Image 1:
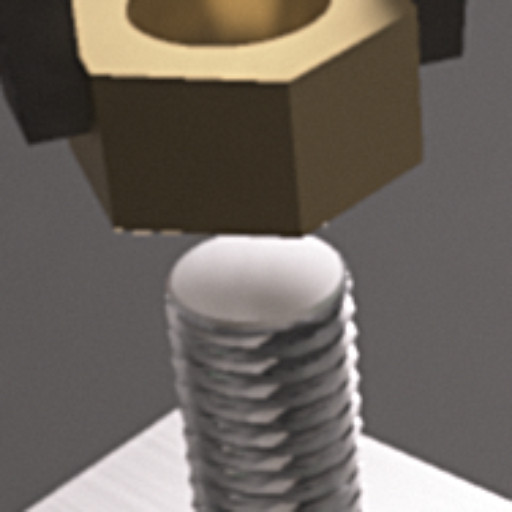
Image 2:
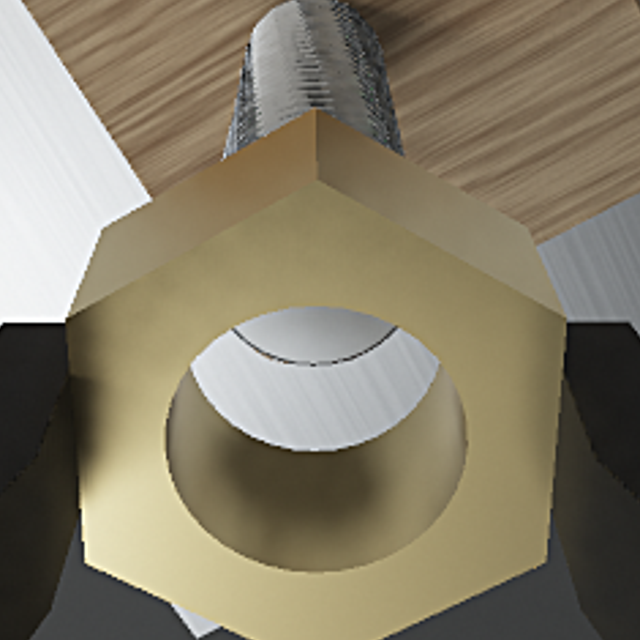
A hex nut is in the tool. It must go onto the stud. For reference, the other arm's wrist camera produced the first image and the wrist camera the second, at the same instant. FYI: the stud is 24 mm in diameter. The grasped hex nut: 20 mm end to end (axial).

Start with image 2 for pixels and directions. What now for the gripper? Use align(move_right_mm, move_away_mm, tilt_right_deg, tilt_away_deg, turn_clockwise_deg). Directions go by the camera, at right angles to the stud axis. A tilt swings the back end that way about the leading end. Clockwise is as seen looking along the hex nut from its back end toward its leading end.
align(-0.1, 0.1, 0, 0, 0)
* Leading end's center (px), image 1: (244, 155)
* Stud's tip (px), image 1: (256, 274)
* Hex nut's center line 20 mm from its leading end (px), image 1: (229, 5)
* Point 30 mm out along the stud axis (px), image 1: (235, 59)
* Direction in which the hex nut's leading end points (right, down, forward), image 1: [0.03, 0.81, 0.58]
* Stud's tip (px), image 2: (313, 270)
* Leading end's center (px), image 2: (314, 337)
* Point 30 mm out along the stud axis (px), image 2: (314, 402)
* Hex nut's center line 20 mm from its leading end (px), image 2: (316, 443)
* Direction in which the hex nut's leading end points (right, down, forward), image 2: [-0.01, -0.41, 0.91]
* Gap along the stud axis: 17.1 mm
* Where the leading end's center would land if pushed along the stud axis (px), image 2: (314, 269)
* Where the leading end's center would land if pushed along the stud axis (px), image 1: (256, 274)
